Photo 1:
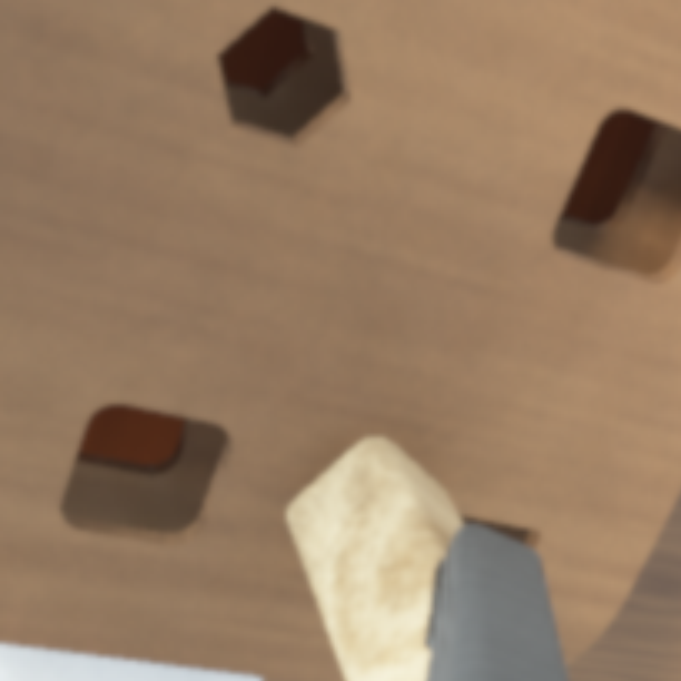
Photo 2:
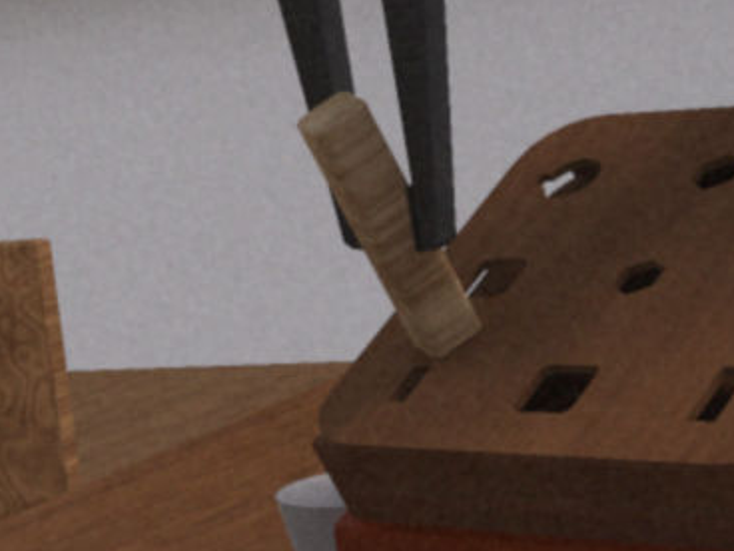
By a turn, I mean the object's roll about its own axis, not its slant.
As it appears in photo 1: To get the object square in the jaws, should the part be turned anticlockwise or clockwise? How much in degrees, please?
25° anticlockwise
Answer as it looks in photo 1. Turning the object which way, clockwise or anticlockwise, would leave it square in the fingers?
anticlockwise
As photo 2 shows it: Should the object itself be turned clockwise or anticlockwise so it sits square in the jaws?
anticlockwise
